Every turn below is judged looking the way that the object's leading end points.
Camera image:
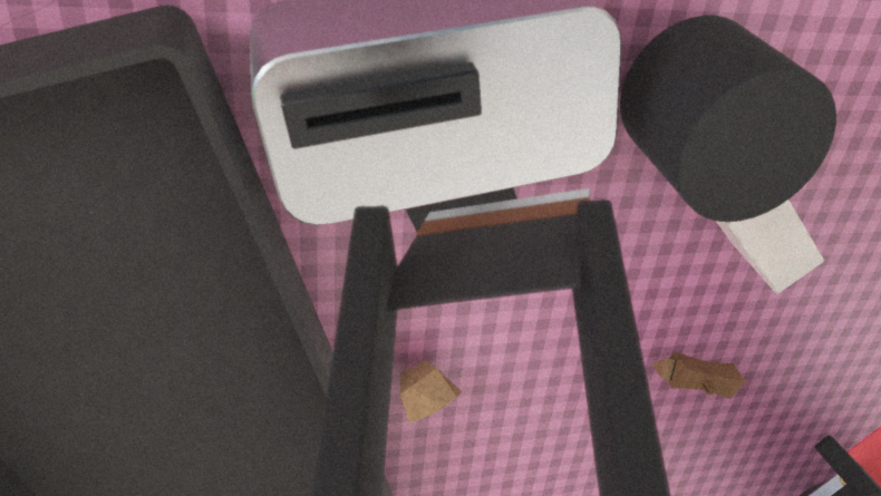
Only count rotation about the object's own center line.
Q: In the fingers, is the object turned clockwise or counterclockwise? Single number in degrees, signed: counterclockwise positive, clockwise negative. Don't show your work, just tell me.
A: 11

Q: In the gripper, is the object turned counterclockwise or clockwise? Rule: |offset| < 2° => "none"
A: counterclockwise
